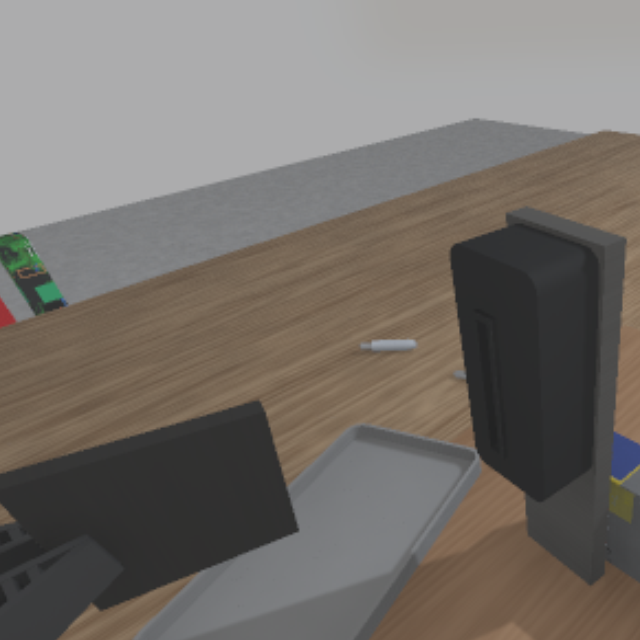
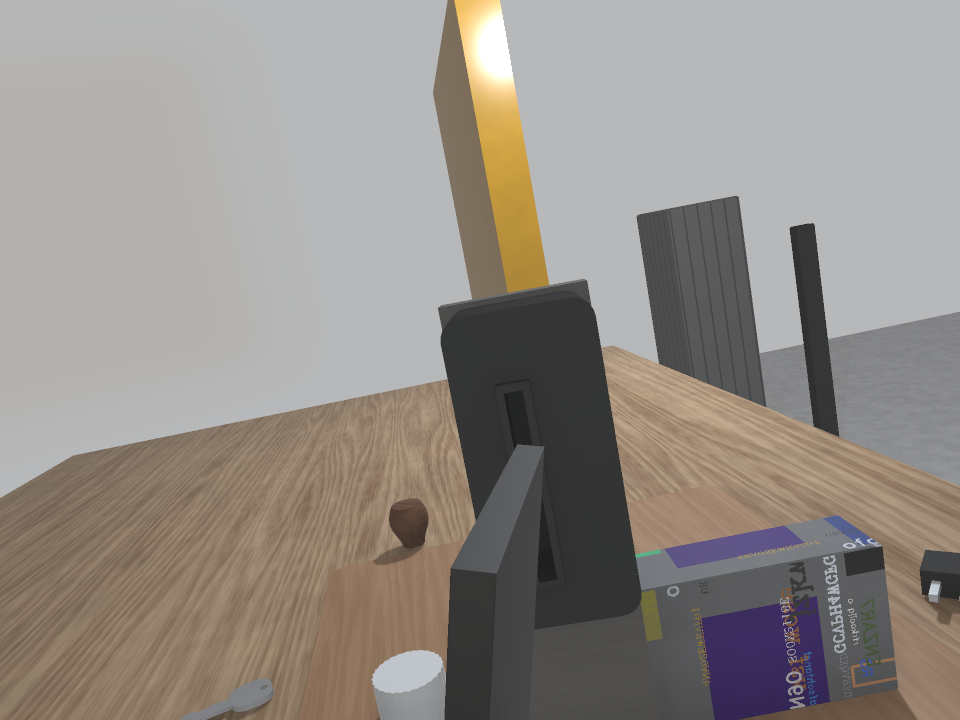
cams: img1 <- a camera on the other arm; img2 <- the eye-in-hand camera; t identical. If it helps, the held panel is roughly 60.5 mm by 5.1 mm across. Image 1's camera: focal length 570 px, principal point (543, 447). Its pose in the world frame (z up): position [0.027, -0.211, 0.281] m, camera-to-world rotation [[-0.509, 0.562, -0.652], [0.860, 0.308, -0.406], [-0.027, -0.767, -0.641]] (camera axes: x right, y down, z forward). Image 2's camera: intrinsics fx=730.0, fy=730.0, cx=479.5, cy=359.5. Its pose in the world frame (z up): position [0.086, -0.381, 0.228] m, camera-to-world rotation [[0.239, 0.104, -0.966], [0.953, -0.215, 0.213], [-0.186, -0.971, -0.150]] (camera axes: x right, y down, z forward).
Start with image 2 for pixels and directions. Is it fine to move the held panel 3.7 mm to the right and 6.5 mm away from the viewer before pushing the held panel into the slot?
No. Tilt the held panel's tail end 8 deg to the right and 3 deg away from the viewer, pivoting on its leading end. Roll it 13 deg anticlockwise, as seen from its tail end. Then make that move, and slide it straight in.
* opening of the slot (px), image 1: (488, 391)
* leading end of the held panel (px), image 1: (281, 473)
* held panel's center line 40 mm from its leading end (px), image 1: (137, 523)
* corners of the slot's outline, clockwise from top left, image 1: (476, 319), (486, 324), (499, 453), (490, 447)
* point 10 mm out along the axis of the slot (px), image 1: (468, 402)
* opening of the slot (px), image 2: (531, 488)
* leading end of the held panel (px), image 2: (522, 597)
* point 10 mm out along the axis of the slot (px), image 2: (532, 499)
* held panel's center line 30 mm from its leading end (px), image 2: (500, 682)
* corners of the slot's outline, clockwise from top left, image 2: (503, 393), (522, 390), (557, 579), (539, 582)
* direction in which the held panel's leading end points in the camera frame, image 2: [0.17, -0.11, 0.98]
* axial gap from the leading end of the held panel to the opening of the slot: 81.4 mm
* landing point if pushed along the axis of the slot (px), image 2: (517, 468)
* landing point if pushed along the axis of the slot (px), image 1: (482, 374)
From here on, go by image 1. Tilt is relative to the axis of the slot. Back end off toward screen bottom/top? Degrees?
Toward screen top, 8°
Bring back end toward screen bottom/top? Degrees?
Toward screen bottom, 8°
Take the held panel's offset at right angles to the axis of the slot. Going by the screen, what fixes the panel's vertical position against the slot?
Bring it lower
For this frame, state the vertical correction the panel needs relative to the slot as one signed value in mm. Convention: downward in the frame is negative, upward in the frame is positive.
-7.2 mm
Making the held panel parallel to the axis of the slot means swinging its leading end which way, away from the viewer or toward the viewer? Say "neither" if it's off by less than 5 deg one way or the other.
neither
